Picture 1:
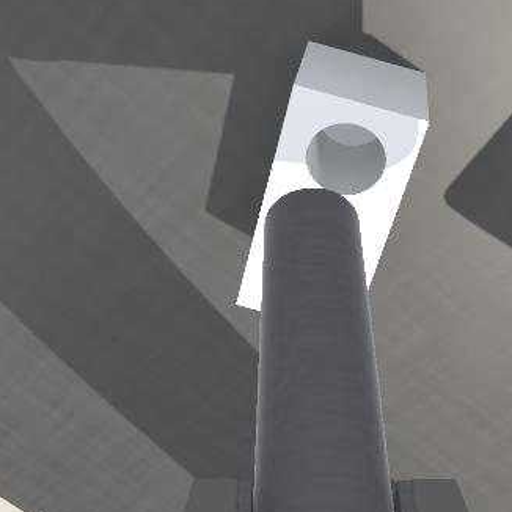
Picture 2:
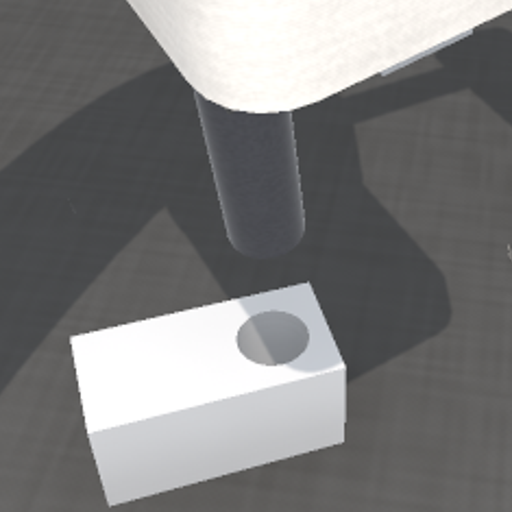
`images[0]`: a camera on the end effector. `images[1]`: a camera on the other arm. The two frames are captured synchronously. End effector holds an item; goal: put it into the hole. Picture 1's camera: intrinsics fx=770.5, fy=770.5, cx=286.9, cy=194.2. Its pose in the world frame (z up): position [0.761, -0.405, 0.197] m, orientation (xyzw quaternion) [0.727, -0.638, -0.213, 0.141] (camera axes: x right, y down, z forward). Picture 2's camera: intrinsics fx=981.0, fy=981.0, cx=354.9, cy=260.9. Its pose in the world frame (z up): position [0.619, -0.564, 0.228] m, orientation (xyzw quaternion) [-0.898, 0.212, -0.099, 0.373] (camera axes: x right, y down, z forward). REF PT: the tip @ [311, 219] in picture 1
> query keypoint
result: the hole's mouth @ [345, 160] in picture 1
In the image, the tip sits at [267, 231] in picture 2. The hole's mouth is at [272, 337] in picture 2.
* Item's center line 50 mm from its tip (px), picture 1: [320, 432]
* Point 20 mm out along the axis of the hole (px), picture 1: [339, 200]
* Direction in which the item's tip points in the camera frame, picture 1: [0.00, -0.60, 0.80]
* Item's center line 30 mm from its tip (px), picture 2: [252, 149]
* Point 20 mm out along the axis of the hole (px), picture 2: [269, 284]
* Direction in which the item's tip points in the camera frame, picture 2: [0.03, 0.57, 0.82]
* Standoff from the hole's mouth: 33 mm
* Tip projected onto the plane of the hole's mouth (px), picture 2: [272, 322]
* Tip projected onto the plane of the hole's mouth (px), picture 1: [325, 149]
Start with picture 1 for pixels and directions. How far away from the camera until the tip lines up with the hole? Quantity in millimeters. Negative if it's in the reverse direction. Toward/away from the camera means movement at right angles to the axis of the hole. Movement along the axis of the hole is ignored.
2
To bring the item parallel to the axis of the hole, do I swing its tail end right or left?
Left
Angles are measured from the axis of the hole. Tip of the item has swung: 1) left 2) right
1
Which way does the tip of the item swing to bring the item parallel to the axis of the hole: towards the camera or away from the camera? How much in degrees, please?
Away, 7°
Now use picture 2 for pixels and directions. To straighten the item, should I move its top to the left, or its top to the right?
Top to the right
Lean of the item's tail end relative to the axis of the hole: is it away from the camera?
No
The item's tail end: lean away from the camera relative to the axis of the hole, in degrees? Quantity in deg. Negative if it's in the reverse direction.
-10
